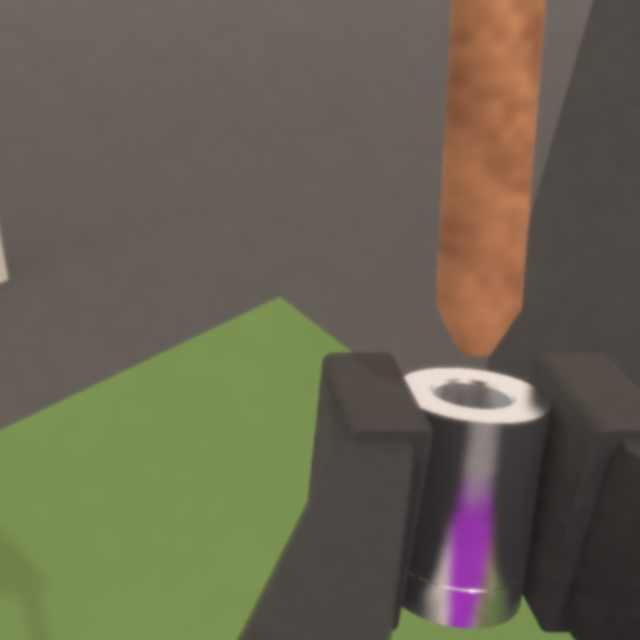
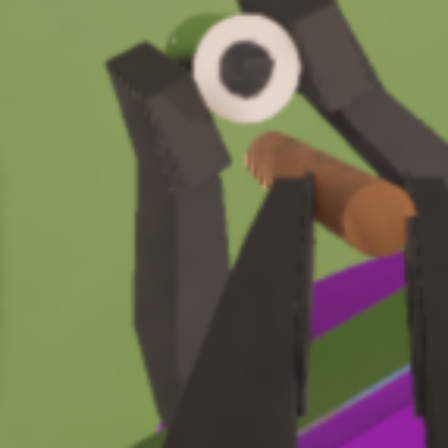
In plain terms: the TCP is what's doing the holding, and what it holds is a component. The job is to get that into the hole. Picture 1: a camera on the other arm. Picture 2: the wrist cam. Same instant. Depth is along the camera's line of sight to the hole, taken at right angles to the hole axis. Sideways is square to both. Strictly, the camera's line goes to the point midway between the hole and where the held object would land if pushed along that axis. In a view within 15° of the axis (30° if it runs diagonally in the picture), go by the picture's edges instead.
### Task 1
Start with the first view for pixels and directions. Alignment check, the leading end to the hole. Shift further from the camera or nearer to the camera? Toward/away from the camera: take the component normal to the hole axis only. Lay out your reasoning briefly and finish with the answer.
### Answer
The first view: leading end at (475, 351), hole at (472, 393)
The second view: leading end at (265, 154), hole at (246, 68)
Let g be the gap along the axis, d the offset away from the first view's camera, and s the offset to the right in the first view
s ≈ -0.2 mm
In the first view it looks 3.9 mm out along the axis: 0.94 g + 0.35 d = 3.9
In the second view it looks 10.7 mm across the axis (down is positive): -0.96 d - 0.3 s = 10.7
Solving: g = 8.3 mm, d = -11.1 mm
=> further
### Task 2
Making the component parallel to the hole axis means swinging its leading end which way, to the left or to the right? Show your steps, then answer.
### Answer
Leading end at (475, 351)
30 mm back along its center line: (497, 6)
If it were straight, that would be at (516, 6)
The difference has a component of 19.0 px to the left
At about 13.09 px/mm, that's 19.0 / 13.09 = 1.5 mm
Its tail end leans asin(1.5 / 30) = 3° that way, so its leading end points to the right
=> left
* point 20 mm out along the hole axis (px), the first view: (494, 207)
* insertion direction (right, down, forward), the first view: [0.00, 0.96, 0.29]
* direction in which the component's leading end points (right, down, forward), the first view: [0.04, 0.96, 0.27]
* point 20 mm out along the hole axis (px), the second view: (285, 77)
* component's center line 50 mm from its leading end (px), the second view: (373, 216)
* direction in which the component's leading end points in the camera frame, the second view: [-0.20, 0.00, 0.98]
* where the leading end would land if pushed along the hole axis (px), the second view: (250, 147)
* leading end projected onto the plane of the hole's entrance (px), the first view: (465, 434)
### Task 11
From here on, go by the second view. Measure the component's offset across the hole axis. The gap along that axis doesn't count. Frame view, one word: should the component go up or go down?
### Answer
up
